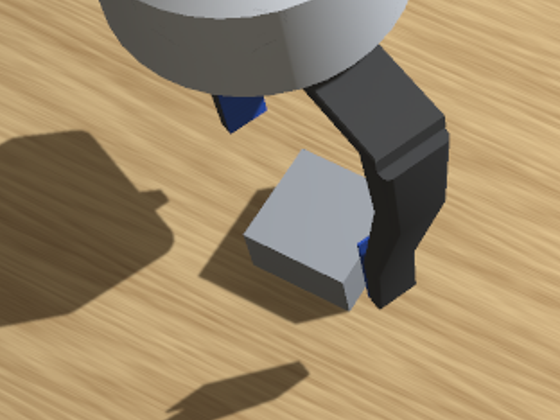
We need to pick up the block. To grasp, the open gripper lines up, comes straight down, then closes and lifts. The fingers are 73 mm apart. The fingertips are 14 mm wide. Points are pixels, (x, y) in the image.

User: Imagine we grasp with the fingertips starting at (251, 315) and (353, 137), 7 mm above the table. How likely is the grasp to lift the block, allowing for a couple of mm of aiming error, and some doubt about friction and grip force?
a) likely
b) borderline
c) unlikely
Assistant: a
